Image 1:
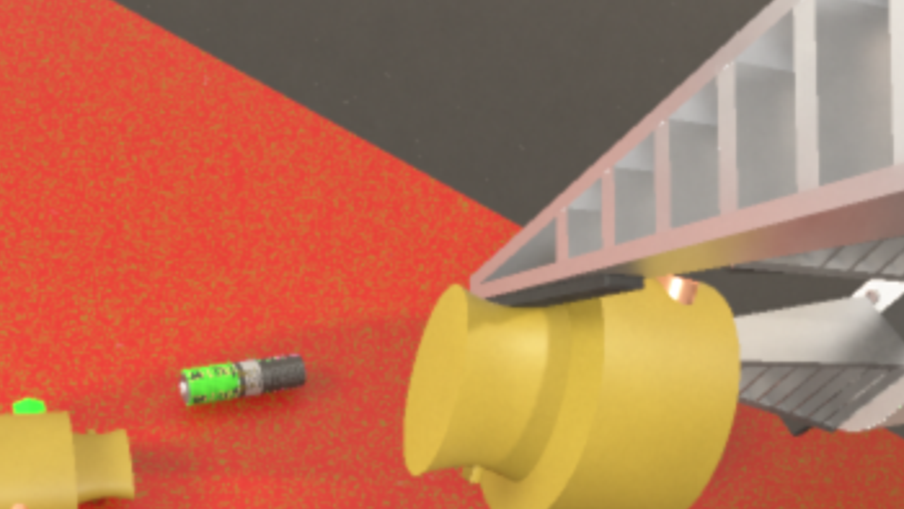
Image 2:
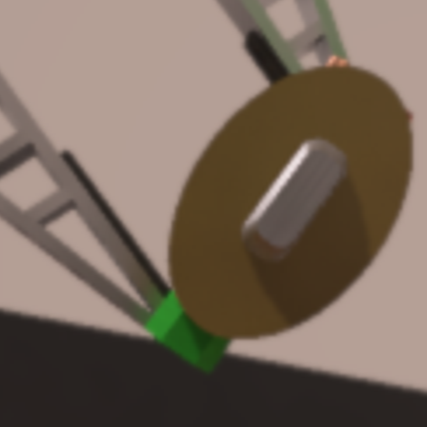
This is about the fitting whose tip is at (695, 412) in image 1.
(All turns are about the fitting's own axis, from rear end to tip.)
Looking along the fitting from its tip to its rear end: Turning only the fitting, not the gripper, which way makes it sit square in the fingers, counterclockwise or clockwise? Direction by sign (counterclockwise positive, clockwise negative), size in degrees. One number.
-18.6
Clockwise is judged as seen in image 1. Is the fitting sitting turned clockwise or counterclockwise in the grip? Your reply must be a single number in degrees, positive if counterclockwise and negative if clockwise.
-18.6
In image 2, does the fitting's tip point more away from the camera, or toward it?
toward
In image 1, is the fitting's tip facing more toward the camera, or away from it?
away
